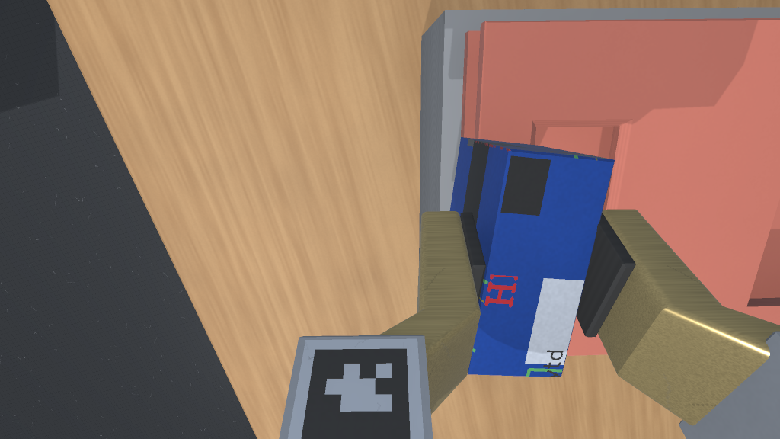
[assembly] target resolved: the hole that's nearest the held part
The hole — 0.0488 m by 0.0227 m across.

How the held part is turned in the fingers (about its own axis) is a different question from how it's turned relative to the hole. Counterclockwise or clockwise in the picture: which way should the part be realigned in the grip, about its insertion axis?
counterclockwise

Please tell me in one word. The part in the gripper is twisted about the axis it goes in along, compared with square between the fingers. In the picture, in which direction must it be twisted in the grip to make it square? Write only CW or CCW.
CCW

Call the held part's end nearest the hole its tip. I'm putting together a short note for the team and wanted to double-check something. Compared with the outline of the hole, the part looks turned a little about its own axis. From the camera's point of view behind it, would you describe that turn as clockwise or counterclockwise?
Clockwise

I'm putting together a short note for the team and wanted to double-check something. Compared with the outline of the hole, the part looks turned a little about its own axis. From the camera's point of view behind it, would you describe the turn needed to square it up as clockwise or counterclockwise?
Counterclockwise

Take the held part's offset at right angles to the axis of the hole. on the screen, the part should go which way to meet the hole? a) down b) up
b

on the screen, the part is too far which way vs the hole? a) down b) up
a

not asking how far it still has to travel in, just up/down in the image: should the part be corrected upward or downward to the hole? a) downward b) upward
b

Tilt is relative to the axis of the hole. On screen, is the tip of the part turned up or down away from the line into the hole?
down

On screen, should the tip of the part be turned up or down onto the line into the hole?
up

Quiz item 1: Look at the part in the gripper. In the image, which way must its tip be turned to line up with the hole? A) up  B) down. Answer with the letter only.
A

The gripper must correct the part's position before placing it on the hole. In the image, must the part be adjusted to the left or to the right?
To the right

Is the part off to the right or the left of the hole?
It's off to the left.

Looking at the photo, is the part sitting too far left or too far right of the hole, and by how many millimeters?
Too far left, 25.1 mm

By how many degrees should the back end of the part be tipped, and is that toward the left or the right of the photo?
4°, toward the left.

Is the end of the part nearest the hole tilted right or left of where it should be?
left

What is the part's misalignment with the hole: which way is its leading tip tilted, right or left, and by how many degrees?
Left, 4 degrees
